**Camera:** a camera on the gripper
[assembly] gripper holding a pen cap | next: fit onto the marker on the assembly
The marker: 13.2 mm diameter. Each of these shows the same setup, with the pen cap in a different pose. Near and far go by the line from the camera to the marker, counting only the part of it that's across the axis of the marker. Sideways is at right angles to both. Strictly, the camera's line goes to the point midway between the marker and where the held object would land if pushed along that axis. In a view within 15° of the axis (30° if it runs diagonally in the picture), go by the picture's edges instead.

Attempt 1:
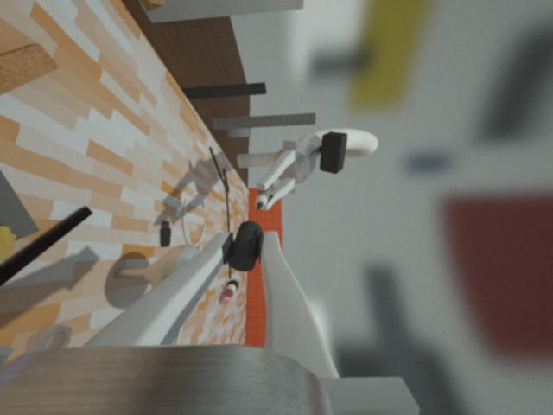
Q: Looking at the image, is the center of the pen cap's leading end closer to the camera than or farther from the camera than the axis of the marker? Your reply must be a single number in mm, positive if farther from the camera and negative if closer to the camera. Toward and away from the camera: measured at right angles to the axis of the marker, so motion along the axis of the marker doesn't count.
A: -23.7
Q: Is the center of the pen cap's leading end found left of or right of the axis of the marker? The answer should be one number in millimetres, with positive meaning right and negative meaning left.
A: 0.0
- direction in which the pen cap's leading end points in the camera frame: [0.09, -0.63, 0.77]

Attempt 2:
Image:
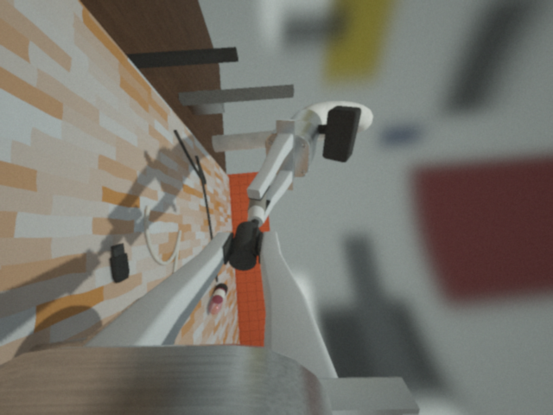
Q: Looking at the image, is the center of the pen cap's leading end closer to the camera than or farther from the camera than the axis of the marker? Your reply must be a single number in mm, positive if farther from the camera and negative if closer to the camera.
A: 0.8
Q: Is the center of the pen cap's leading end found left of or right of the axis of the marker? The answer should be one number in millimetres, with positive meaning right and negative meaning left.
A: -4.3
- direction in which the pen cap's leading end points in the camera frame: [-0.01, -0.53, 0.85]

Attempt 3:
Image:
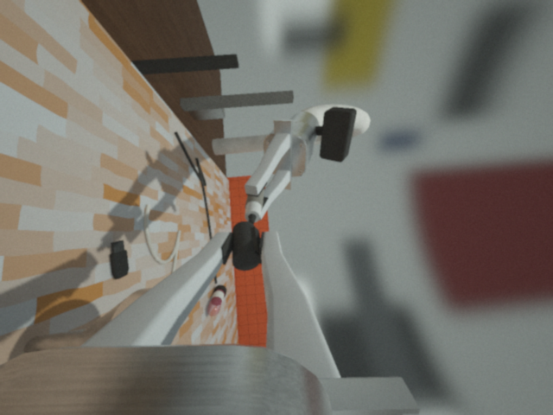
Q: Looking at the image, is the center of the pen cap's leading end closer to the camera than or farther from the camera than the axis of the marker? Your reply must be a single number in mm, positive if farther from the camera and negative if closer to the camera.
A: 2.2
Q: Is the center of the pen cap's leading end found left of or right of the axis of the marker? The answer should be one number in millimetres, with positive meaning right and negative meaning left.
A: -4.4
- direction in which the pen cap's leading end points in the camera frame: [-0.19, -0.54, 0.82]

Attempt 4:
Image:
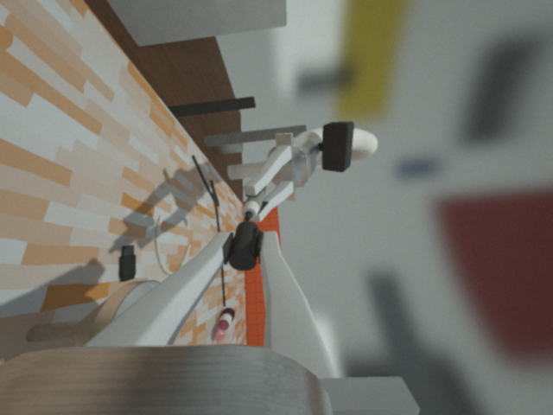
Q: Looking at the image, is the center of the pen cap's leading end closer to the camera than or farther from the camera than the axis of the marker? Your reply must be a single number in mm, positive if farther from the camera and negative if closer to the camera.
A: 1.3
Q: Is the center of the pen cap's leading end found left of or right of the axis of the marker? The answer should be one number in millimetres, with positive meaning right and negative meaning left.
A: 3.7
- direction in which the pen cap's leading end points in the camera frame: [-0.01, -0.56, 0.83]

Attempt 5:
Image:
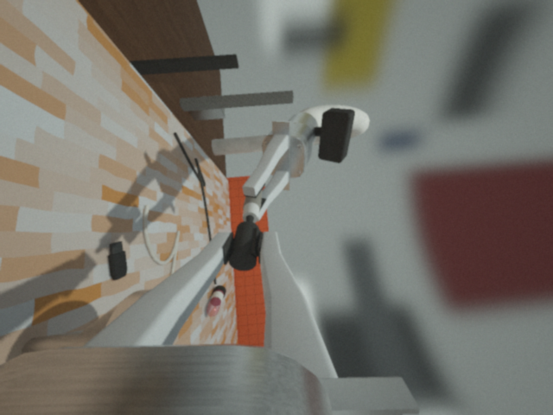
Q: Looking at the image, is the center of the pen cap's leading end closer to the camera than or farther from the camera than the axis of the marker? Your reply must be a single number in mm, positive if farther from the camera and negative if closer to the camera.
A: 0.0
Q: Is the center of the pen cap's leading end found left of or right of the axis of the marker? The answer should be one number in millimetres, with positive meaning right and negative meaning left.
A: 0.0
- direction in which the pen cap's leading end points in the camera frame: [-0.01, -0.56, 0.83]

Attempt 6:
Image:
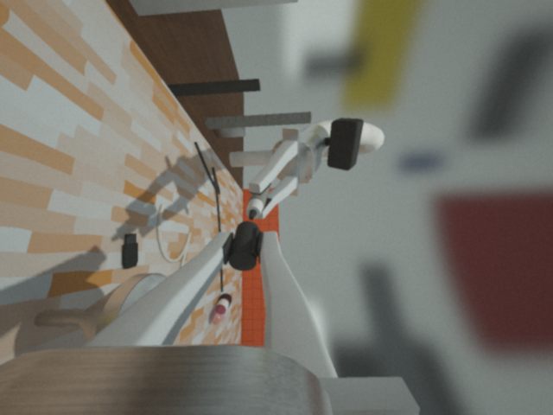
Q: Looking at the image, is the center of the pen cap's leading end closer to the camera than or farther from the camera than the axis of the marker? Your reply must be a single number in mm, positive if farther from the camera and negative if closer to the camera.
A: 2.2
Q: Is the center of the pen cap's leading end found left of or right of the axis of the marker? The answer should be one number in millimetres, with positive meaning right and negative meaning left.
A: 0.9
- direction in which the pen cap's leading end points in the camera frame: [-0.01, -0.56, 0.83]

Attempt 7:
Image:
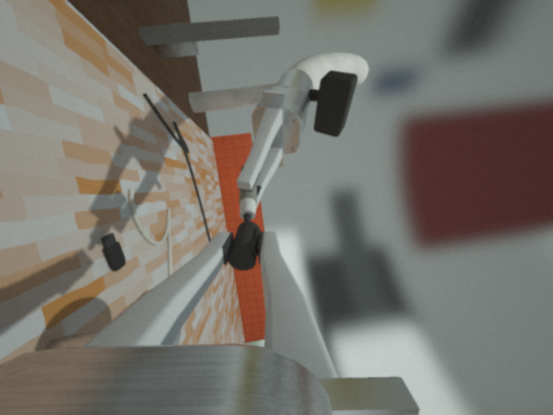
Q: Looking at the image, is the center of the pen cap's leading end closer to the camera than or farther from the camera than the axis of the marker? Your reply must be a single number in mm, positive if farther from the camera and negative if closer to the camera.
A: 1.3
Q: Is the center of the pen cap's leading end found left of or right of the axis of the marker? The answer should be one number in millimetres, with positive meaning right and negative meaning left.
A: 1.4
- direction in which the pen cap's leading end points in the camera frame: [0.02, -0.52, 0.85]
